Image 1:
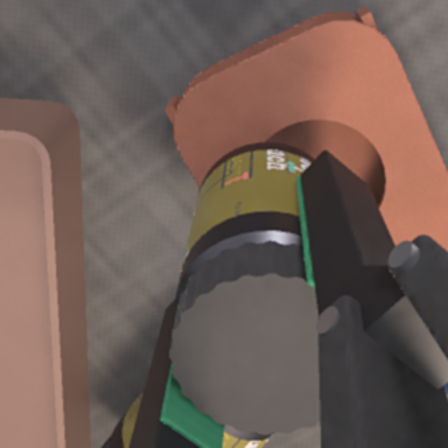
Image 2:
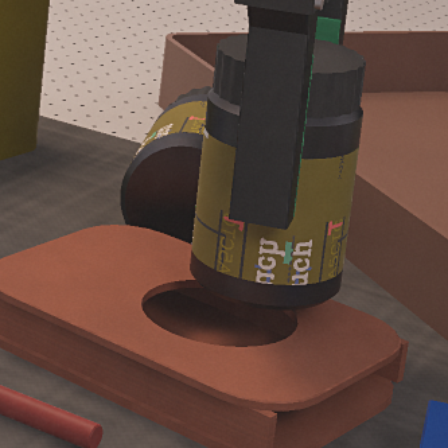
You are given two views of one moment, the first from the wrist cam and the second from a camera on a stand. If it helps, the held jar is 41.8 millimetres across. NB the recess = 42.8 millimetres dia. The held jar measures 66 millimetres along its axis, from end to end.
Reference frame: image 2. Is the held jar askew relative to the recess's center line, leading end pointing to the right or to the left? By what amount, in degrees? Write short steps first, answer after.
Leading end at (264, 281)
10 mm back along its center line: (268, 248)
If it were straight, that would be at (268, 248)
The difference has a component of 0.5 px to the left
At about 3.66 px/mm, that's 0.5 / 3.66 = 0.1 mm
Its back end leans asin(0.1 / 10) = 1° that way, so its leading end points to the right
Final answer: right, 1°
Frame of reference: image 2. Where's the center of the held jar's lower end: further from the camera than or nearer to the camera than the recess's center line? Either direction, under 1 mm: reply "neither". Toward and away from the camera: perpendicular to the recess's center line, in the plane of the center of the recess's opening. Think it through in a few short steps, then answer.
Image 2: leading end at (264, 281), recess at (219, 311)
Image 1: leading end at (267, 203), recess at (316, 184)
Let g be the gap along the axis, d the offset away from image 2's camera, and s the offset to the right in image 2
s ≈ 11.0 mm
In image 2 it looks 9.9 mm out along the axis: 0.92 g + 0.4 d - 0.01 s = 9.9
In image 1 it looks -15.6 mm across the axis (right is positive): -0.68 d - 0.74 s = -15.6
Solving: g = 6.1 mm, d = 11.0 mm
Final answer: further
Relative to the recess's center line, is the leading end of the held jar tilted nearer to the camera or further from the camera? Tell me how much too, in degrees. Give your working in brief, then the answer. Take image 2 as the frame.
Leading end at (264, 281)
10 mm back along its center line: (268, 248)
If it were straight, that would be at (268, 248)
The difference has a component of 0.1 px further from the camera
At about 1.34 px/mm, that's 0.1 / 1.34 = 0.1 mm
Its back end leans asin(0.1 / 10) = 1° that way, so its leading end points nearer to the camera
Final answer: nearer, 1°
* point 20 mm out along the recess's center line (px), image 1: (321, 215)
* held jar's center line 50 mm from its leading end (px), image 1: (267, 307)
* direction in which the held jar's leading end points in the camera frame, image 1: [0.02, -0.33, 0.94]
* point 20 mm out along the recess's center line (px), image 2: (227, 243)
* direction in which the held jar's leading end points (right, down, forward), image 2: [-0.08, 0.96, 0.26]
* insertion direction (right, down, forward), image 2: [-0.09, 0.96, 0.27]
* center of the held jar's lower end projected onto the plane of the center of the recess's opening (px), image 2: (261, 301)
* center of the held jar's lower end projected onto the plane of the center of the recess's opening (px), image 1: (267, 194)
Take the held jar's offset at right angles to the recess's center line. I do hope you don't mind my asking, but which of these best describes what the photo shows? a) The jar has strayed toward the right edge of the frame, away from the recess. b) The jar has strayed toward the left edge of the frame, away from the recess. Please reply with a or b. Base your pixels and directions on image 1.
b
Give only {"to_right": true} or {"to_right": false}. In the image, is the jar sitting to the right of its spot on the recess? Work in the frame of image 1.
{"to_right": false}
